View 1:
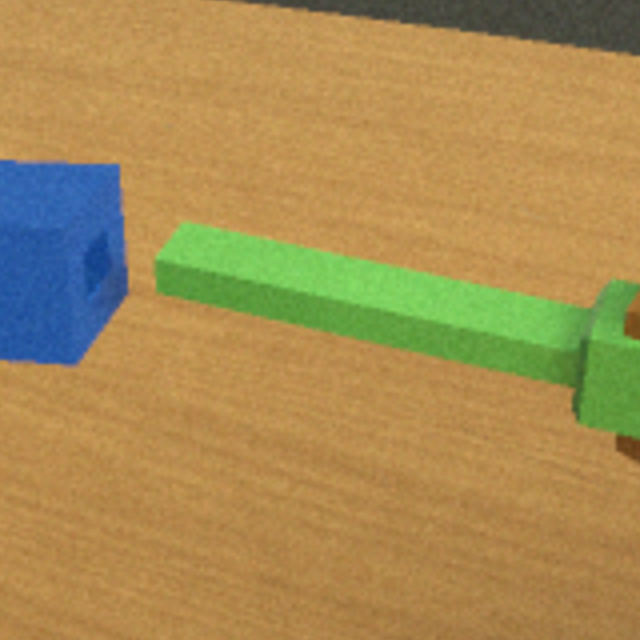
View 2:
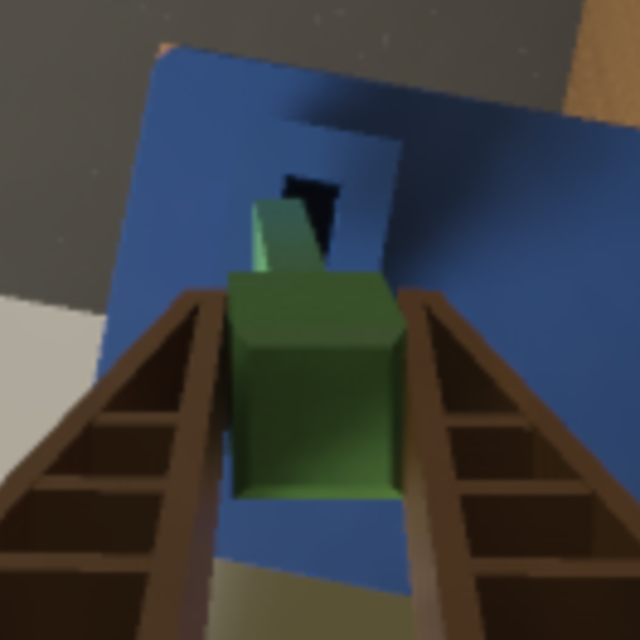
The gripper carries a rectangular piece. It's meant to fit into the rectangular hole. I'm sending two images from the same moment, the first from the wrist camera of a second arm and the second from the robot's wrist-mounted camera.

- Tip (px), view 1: [169, 256]
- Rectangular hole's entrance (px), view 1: [98, 262]
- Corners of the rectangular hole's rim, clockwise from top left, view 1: [108, 225], [112, 269], [87, 301], [83, 255]
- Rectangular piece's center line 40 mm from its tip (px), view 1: [571, 345]
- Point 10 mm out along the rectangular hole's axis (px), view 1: [194, 268]
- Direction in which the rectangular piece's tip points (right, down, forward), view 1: [-0.93, -0.20, 0.31]
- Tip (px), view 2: [277, 240]
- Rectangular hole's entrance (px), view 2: [306, 222]
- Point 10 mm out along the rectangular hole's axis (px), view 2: [302, 222]
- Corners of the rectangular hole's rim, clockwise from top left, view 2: [287, 174], [340, 184], [325, 270], [271, 260]
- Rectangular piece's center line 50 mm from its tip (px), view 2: [310, 375]
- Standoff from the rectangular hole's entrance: 8 mm
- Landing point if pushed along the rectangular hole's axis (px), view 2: [281, 239]
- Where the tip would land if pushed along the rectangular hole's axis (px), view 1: [90, 252]

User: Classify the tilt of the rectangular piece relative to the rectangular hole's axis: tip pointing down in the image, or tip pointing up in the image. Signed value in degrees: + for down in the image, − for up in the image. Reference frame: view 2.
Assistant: -9

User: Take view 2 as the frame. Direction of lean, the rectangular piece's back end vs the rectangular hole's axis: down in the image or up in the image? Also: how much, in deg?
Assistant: Down, 9°

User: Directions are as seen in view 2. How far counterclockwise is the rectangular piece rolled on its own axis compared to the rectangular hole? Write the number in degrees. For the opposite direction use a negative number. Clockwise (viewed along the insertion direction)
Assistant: 10

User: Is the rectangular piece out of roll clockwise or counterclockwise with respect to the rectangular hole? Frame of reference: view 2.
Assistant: Counterclockwise

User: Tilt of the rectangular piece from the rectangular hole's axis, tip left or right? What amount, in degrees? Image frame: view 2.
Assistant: Left, 5°

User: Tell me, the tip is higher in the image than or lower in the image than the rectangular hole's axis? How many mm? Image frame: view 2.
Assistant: Lower, 2 mm

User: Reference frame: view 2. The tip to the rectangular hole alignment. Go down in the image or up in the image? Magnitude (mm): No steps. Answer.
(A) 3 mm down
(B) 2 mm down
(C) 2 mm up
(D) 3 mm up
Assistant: C

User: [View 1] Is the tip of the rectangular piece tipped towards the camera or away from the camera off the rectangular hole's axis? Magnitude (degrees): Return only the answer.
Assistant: Away, 4°

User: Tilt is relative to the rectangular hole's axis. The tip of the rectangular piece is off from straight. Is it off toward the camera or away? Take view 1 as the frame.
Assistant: away
